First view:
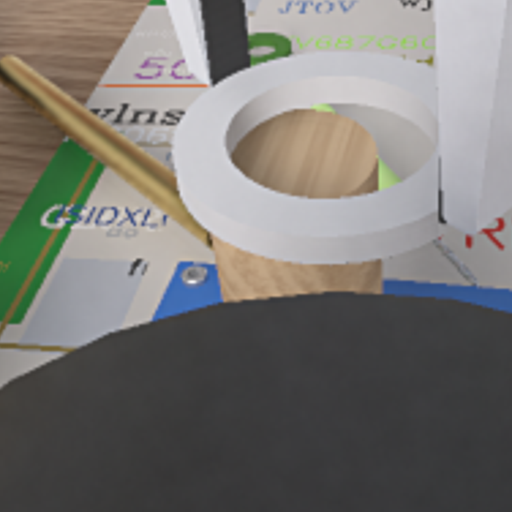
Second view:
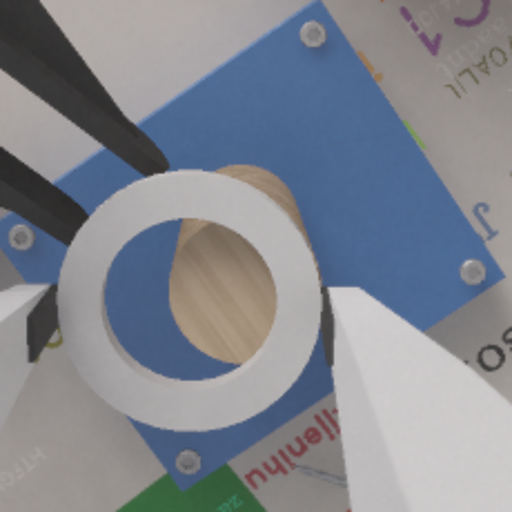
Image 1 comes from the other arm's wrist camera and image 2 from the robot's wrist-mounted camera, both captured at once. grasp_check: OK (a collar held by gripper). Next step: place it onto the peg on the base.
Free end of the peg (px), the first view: (287, 156)
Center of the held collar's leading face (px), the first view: (332, 160)
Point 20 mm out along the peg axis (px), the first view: (273, 29)
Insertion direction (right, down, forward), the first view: [0.09, 0.78, 0.61]
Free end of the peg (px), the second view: (245, 290)
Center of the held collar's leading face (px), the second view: (191, 298)
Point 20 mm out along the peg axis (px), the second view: (247, 323)
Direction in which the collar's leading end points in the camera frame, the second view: [0.01, -0.16, 0.99]
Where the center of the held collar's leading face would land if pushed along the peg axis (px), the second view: (191, 293)
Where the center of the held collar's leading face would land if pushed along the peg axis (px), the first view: (334, 179)
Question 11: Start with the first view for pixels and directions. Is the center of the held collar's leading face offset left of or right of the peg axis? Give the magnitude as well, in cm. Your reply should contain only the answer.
Right, 0.61 cm
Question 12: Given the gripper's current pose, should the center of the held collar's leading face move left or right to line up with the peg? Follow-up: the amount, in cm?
Left, 0.61 cm
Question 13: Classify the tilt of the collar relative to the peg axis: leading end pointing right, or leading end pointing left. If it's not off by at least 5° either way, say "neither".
neither
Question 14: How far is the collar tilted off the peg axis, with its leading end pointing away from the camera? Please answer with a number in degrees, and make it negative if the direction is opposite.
+1
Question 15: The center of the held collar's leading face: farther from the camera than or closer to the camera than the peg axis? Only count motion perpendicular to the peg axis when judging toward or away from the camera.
Closer
